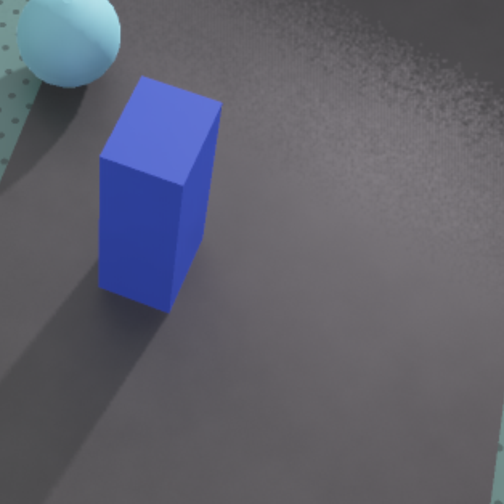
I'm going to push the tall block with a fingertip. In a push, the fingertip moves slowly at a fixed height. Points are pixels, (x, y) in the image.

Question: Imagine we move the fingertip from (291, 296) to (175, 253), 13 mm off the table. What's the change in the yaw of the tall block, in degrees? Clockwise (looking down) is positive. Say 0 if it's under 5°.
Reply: 0
